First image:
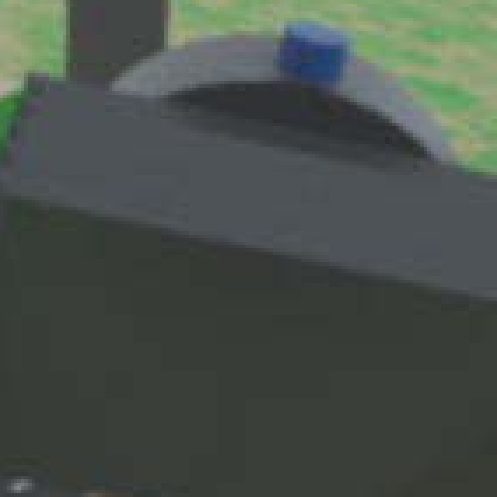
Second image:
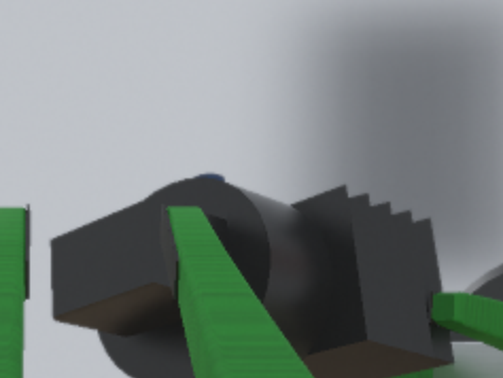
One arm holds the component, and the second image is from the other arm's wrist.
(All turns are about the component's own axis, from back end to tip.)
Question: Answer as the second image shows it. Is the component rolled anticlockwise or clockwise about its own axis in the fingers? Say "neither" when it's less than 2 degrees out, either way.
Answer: anticlockwise
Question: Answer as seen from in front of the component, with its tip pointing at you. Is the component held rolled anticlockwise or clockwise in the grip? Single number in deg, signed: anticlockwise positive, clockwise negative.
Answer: 12
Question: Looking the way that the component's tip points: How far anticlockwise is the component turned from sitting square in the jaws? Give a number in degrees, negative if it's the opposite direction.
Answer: -12
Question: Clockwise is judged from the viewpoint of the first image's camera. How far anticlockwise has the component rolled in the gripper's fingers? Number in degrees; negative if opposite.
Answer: -12
